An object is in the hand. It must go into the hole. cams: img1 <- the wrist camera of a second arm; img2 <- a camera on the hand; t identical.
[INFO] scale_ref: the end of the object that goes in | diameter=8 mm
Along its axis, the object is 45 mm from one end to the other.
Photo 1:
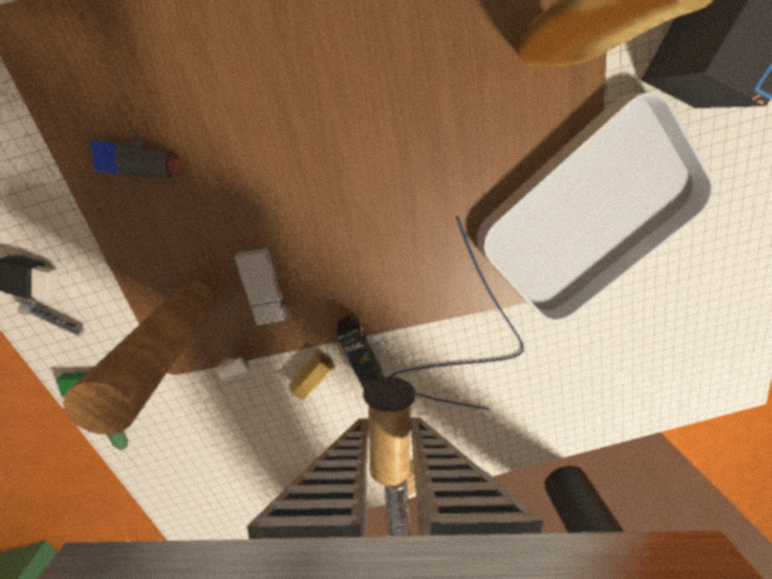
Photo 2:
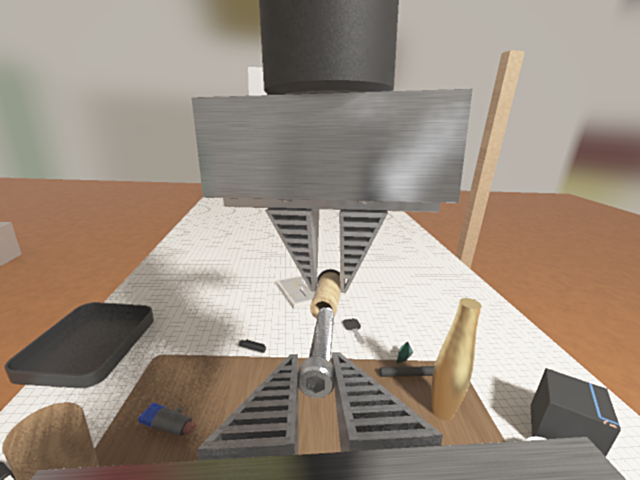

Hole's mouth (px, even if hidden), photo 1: (389, 469)
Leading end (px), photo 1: (395, 479)
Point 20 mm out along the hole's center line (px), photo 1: (389, 513)
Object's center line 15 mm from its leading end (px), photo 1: (397, 514)
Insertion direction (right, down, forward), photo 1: [0.00, -0.93, -0.36]
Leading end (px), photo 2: (326, 315)
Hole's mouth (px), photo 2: (323, 309)
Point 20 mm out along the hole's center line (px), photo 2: (316, 334)
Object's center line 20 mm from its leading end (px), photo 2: (322, 340)
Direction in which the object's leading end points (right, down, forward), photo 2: [0.10, -0.27, 0.96]
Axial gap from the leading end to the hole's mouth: 5 mm
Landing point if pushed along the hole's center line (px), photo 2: (327, 309)
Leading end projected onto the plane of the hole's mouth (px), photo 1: (395, 469)
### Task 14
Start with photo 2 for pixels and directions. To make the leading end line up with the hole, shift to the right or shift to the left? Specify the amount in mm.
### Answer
2 mm left
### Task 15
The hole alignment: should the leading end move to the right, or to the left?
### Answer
Left
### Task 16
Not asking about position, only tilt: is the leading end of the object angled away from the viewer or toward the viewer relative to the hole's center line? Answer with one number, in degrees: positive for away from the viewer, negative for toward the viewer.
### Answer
3.4
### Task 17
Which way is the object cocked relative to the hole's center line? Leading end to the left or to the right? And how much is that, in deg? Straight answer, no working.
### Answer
3.0° left
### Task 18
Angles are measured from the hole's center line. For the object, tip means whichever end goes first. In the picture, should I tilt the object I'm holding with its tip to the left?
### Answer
No
